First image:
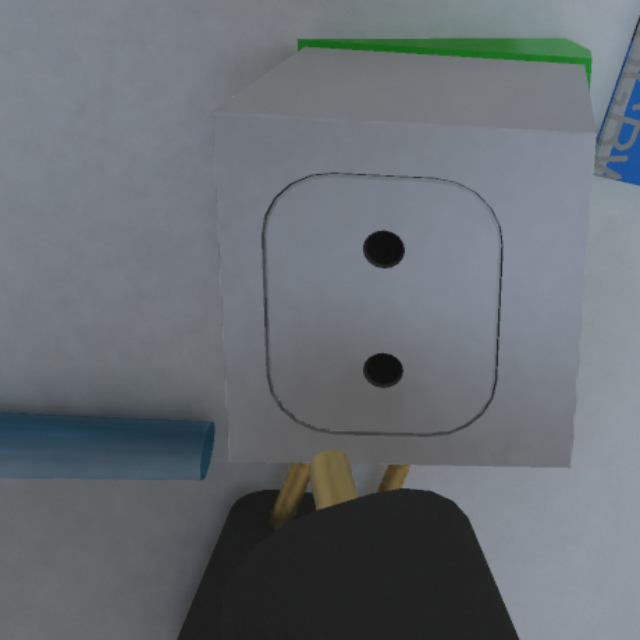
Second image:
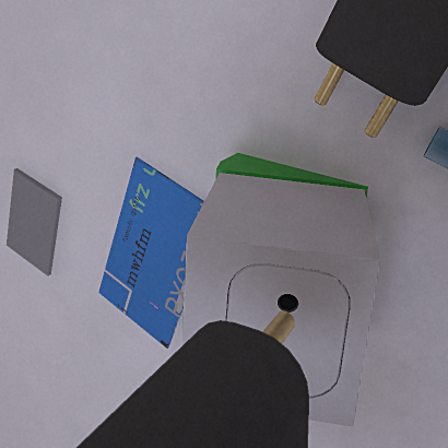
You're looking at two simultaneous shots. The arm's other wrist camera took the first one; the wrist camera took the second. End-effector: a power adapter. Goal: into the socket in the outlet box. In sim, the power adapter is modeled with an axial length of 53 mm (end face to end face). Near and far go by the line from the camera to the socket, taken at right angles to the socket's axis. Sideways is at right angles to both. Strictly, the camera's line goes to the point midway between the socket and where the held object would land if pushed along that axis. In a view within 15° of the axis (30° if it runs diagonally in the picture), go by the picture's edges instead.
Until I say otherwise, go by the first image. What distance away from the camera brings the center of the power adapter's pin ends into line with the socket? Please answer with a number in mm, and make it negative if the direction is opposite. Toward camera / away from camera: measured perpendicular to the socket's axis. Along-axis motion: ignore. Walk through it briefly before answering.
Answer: The first image: tip at (337, 528), socket at (383, 311)
The second image: tip at (285, 359), socket at (284, 333)
Let g be the gap along the axis, d the offset away from the first image's camera, and s the offset to the right in the first image
s ≈ 3.6 mm
In the first image it looks 25.1 mm out along the axis: 0.49 g + 0.87 d - 0.02 s = 25.1
In the second image it looks 5.1 mm out along the axis: 0.62 g - 0.75 d - 0.24 s = 5.1
Solving: g = 26.5 mm, d = 14.0 mm
=> -14.0
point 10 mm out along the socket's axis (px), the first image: (369, 347)
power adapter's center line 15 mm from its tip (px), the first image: (360, 628)
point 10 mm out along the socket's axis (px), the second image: (282, 359)
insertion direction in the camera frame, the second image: [0.10, -0.26, 0.96]
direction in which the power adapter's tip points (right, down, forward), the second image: [0.46, -0.17, 0.87]
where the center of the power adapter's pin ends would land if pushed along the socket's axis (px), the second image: (291, 287)
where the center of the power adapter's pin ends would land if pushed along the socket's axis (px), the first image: (379, 400)
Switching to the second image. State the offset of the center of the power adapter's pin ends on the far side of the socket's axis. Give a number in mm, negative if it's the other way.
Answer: -14.5
